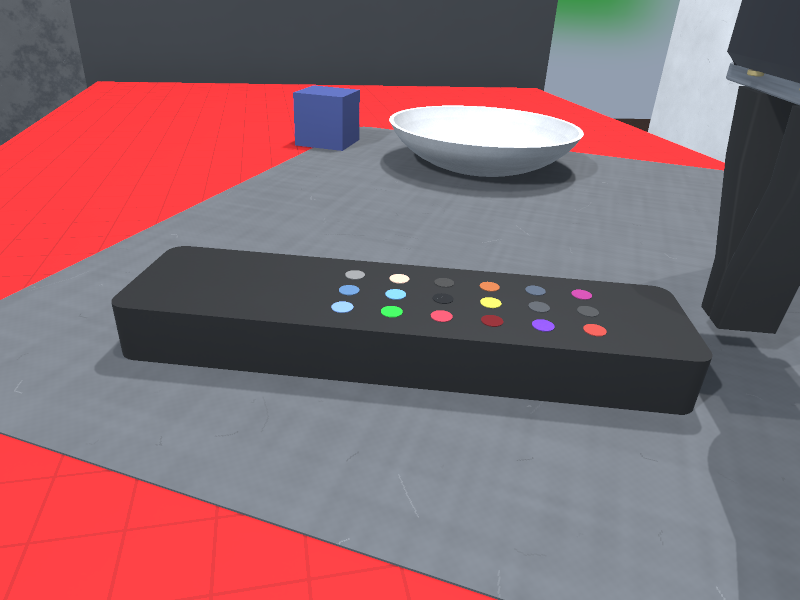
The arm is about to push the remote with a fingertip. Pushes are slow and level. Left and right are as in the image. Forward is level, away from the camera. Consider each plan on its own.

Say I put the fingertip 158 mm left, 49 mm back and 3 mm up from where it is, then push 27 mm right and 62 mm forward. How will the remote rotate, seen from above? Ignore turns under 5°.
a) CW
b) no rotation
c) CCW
a

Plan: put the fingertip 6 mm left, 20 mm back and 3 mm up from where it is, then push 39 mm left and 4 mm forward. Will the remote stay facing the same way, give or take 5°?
Yes

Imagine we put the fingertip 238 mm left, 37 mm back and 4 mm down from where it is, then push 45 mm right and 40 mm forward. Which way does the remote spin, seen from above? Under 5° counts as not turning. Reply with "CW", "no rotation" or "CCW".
CW
